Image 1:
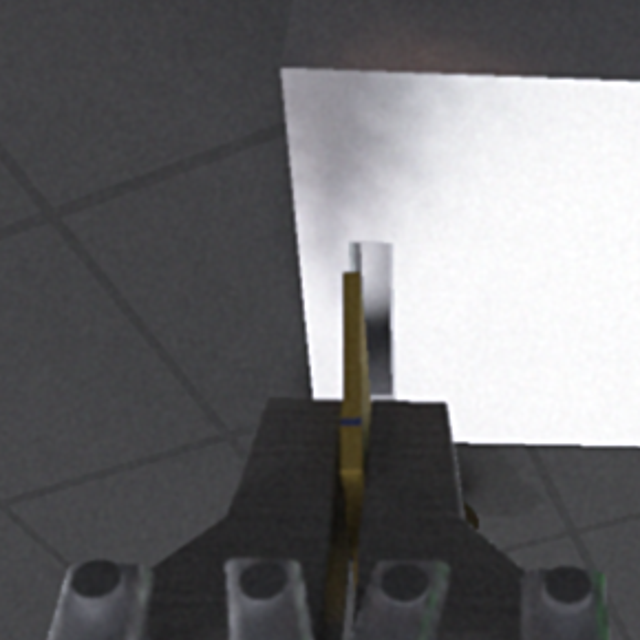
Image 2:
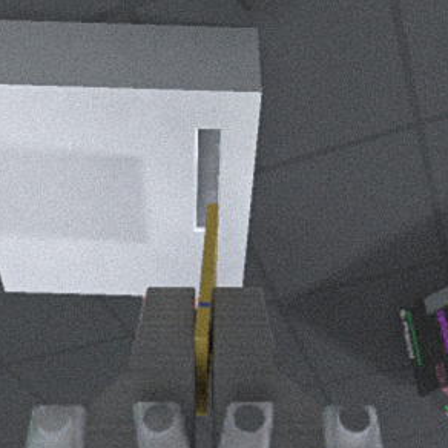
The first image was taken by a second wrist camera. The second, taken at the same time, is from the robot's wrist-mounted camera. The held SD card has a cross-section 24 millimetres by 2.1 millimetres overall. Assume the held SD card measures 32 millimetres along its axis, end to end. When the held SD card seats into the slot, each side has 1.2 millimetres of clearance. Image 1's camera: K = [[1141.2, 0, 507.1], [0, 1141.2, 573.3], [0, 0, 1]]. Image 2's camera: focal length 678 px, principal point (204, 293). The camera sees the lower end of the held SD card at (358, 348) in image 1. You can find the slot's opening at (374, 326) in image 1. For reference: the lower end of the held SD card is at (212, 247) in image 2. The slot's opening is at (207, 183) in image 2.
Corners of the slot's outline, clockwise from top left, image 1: (353, 245), (388, 246), (392, 398), (361, 397)
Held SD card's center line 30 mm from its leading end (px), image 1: (359, 532)
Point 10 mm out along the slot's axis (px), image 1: (371, 377)
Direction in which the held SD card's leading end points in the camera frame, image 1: [-0.08, -0.79, 0.61]
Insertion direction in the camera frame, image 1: [-0.03, -0.79, 0.61]
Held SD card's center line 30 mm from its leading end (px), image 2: (201, 371)
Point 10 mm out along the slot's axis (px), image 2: (206, 217)
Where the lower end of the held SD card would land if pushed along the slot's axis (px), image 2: (213, 207)
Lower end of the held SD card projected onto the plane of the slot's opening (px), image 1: (362, 288)
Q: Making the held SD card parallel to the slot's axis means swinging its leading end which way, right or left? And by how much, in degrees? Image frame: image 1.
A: Right, 2.9°
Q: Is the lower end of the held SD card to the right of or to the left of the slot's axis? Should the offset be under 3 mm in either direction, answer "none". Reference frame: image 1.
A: none
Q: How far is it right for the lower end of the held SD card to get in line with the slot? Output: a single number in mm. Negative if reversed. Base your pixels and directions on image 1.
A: 1.9
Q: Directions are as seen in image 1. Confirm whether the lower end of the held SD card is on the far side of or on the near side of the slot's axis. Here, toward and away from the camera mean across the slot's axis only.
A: Near side
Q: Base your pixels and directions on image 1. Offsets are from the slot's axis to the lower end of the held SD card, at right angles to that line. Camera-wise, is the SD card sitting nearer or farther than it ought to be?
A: nearer
